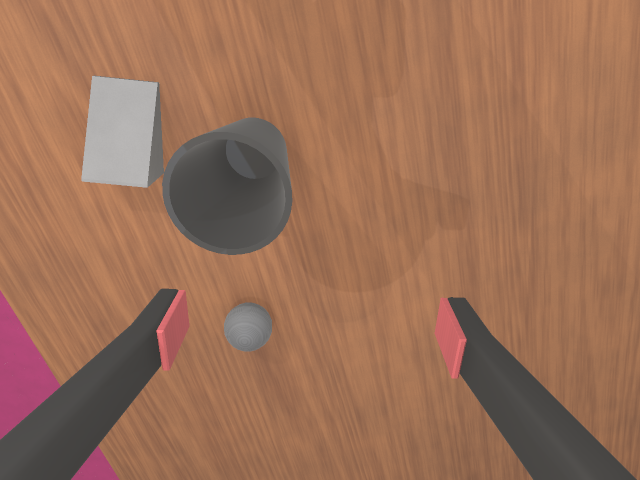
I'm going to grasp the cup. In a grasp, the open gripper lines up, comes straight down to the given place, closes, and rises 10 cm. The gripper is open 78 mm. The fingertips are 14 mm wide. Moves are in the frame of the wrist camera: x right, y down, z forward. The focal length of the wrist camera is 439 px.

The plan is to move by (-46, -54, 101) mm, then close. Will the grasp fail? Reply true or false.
false

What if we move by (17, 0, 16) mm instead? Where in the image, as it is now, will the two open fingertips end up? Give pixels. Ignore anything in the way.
(251, 300) and (473, 307)

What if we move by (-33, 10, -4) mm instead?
(75, 344) and (333, 351)

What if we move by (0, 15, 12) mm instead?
(198, 346) and (427, 352)
